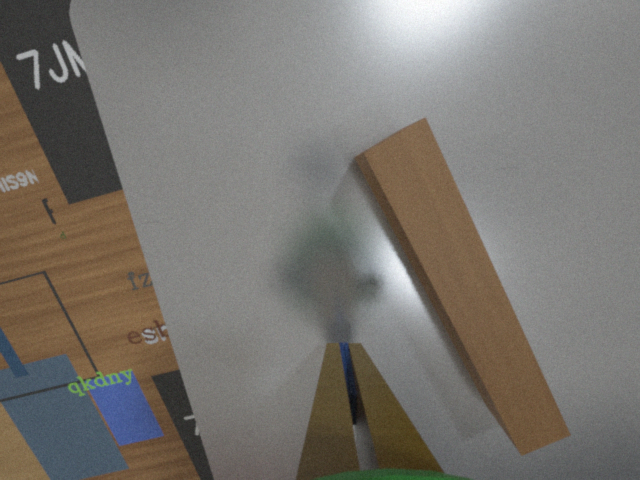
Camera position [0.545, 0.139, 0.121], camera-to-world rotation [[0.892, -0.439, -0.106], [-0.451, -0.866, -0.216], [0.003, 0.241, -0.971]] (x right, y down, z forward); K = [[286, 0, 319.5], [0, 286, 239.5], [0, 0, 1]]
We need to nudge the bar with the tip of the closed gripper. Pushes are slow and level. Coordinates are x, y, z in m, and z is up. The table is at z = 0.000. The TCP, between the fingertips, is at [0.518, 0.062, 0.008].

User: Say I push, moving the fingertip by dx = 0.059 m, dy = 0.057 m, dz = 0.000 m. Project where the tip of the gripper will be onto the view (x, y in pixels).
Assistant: [417, 180]

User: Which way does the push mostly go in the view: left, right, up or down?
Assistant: up

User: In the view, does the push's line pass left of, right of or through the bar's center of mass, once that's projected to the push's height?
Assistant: Left of it

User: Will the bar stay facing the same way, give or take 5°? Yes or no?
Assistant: No

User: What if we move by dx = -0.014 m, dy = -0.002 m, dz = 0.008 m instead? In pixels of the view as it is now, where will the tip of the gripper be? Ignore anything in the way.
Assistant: [317, 382]

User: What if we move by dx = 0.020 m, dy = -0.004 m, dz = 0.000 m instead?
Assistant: [386, 343]

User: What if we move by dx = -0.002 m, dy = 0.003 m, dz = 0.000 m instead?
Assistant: [337, 351]

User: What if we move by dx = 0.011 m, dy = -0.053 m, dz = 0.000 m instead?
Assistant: [410, 429]
